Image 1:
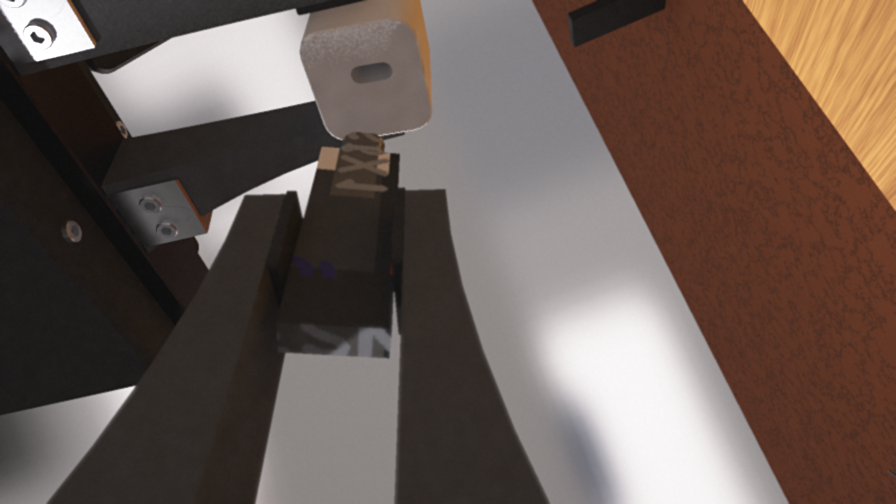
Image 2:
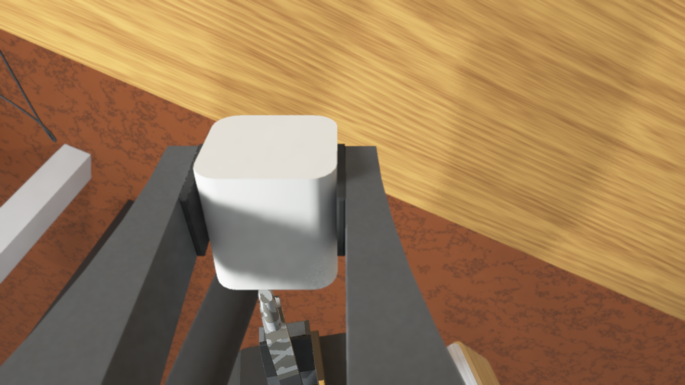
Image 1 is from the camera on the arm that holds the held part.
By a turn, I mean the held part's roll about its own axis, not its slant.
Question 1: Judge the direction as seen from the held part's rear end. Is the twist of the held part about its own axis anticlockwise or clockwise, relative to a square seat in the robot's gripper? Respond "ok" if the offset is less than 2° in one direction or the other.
clockwise
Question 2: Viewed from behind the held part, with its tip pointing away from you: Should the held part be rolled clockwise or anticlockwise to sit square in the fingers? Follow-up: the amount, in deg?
anticlockwise, 8°
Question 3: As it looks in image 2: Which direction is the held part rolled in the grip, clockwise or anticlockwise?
anticlockwise
